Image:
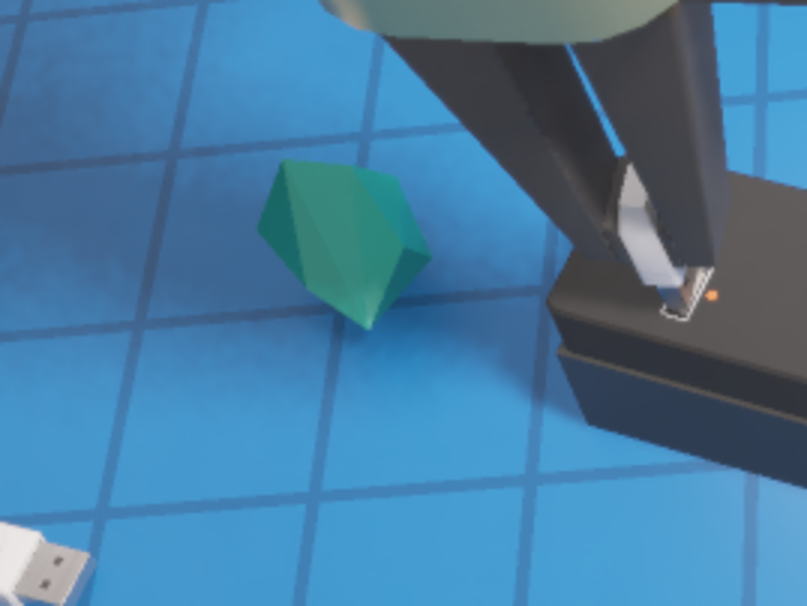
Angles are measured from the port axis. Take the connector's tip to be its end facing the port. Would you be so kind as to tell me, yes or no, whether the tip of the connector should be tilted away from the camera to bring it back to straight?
No
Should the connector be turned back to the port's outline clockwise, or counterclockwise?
clockwise
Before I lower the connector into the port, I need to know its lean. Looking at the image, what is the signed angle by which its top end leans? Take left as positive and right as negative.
3°
